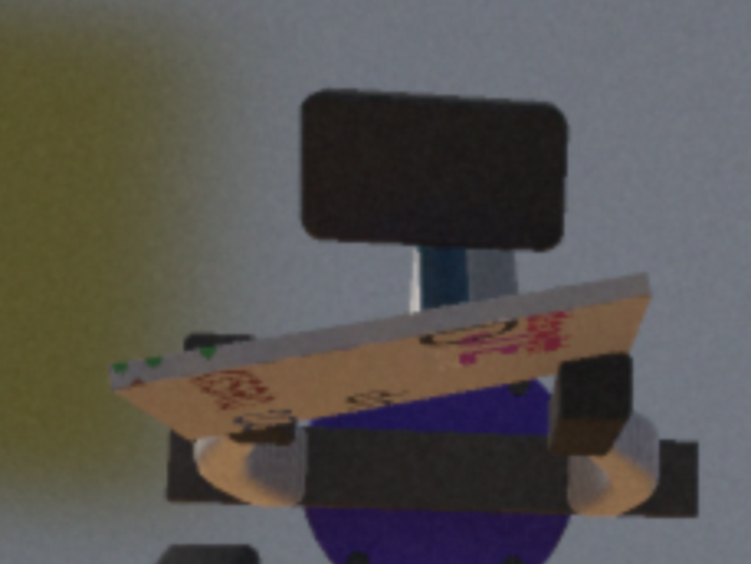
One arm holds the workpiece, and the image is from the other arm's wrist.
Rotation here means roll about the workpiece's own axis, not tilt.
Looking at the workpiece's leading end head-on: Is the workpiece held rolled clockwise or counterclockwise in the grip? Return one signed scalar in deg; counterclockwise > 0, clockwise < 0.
13
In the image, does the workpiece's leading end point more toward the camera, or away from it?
toward
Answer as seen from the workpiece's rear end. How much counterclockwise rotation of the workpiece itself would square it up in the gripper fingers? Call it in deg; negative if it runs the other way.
13
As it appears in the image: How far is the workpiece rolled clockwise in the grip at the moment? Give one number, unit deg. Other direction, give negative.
-13
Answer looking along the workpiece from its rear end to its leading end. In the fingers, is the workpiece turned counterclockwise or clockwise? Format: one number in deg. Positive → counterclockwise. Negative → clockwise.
-13
